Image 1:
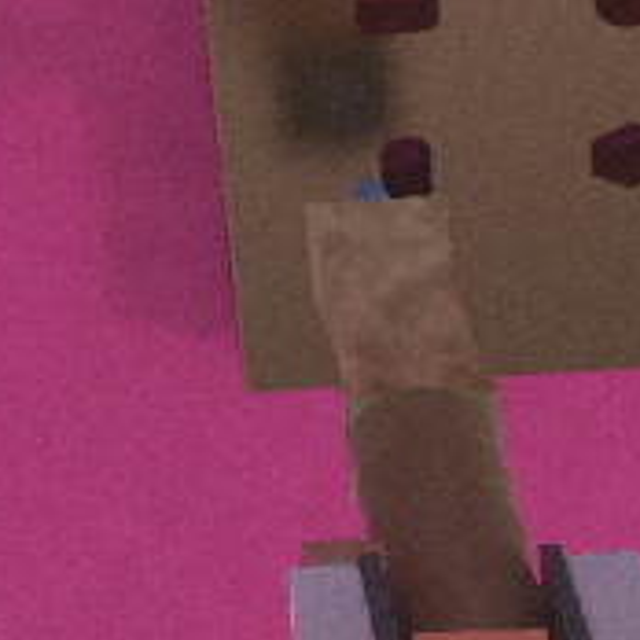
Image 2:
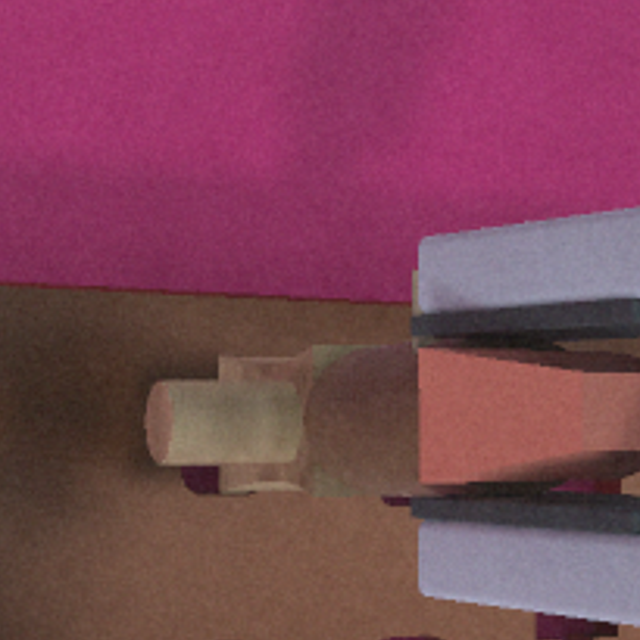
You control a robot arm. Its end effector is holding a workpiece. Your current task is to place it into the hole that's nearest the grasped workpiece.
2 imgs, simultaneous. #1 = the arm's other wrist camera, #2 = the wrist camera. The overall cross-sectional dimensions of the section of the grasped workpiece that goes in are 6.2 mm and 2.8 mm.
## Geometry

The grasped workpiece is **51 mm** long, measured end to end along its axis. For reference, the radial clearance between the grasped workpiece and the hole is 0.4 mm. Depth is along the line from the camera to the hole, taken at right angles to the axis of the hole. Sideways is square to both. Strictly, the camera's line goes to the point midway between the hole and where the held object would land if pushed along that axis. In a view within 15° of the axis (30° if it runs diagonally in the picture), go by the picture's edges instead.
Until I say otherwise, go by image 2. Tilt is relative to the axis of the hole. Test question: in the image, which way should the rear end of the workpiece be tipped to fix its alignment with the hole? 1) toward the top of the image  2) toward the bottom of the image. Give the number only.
2
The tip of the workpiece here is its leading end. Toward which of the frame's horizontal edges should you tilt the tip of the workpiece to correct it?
Toward the top edge
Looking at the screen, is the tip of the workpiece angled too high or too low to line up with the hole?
Too low
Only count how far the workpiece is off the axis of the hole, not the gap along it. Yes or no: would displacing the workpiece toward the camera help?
Yes
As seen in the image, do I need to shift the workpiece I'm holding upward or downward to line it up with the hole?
downward
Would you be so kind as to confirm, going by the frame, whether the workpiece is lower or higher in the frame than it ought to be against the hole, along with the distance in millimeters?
Higher, 3.6 mm
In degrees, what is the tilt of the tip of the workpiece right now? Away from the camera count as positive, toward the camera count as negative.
+3°
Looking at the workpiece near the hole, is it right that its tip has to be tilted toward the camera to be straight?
Yes
